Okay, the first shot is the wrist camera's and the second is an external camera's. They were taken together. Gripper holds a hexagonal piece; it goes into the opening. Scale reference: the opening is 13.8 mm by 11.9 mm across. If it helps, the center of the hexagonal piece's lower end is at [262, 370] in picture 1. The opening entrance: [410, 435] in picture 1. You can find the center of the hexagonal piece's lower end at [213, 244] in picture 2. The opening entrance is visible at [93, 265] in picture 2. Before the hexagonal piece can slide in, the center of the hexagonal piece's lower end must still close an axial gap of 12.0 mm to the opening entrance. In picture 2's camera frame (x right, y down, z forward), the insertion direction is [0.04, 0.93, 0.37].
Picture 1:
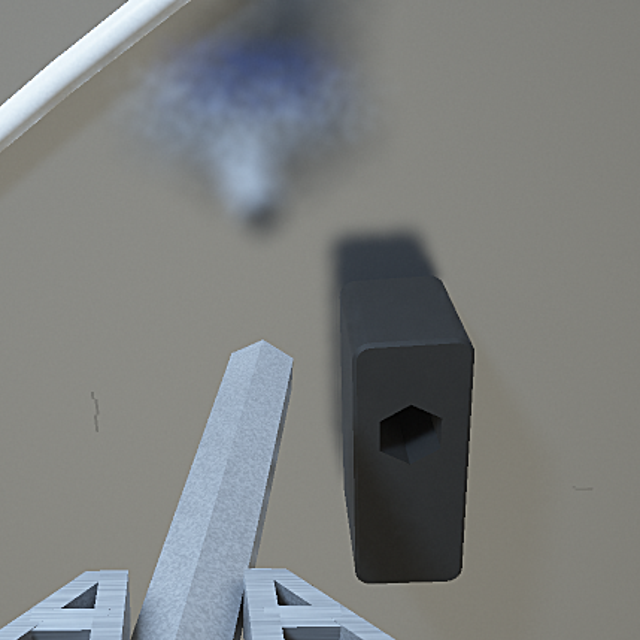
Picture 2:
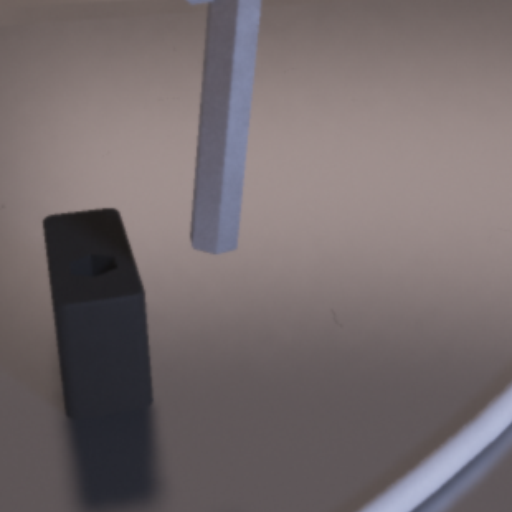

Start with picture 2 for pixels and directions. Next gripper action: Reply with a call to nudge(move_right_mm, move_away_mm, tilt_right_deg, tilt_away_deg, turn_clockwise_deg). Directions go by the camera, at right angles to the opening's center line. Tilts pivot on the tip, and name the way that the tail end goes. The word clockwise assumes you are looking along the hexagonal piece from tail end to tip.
nudge(-30.3, 18.8, -7, 0, -6)
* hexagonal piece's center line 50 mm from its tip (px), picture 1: [213, 546]
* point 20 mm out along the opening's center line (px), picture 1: [426, 493]
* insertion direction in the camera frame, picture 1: [0.06, -0.49, 0.87]
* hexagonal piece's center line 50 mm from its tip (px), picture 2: [230, 40]
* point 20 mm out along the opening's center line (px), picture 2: [86, 194]
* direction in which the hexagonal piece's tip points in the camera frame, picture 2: [-0.09, 0.93, 0.35]
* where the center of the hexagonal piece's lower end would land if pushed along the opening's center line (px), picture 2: [215, 289]
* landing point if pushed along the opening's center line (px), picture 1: [262, 341]
